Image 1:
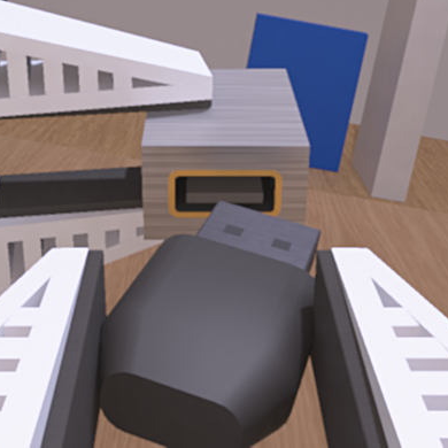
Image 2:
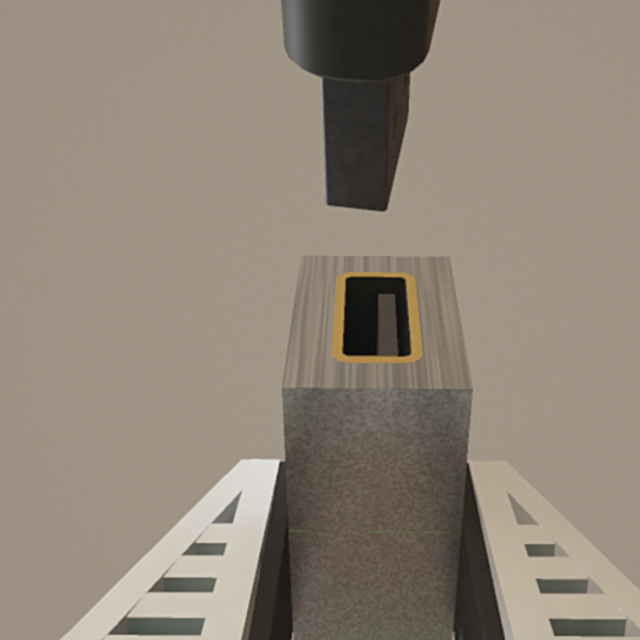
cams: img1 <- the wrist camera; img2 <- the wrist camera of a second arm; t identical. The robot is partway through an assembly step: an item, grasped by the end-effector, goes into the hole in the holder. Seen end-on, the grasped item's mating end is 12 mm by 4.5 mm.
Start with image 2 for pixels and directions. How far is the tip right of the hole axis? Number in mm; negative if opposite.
-1
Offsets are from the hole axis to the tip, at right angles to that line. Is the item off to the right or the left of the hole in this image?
The left
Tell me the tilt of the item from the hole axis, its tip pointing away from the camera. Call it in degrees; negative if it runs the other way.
+18
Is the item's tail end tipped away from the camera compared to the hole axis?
No
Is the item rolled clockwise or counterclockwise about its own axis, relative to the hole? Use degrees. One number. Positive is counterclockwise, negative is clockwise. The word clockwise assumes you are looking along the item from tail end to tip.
-9
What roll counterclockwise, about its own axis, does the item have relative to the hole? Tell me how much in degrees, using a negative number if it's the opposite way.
-9
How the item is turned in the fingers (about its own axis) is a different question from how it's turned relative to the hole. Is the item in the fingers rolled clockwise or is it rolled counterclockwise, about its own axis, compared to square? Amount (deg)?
9° clockwise
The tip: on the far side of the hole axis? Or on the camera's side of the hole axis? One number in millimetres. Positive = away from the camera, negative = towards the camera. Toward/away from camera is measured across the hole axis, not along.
+4
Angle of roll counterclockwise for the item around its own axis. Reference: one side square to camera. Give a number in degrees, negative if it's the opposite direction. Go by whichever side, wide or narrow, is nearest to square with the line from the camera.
-9
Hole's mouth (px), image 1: (224, 194)
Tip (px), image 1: (266, 231)
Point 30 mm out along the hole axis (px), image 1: (234, 336)
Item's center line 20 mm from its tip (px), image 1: (215, 329)
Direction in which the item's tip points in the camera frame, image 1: [0.30, -0.35, 0.89]
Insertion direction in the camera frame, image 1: [-0.01, -0.38, 0.93]
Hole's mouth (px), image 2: (376, 314)
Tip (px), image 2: (369, 159)
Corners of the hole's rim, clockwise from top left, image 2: (345, 276), (405, 277), (411, 357), (341, 356)
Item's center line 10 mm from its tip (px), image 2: (369, 39)
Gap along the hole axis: 11 mm
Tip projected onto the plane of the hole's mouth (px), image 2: (367, 287)
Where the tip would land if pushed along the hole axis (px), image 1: (259, 189)
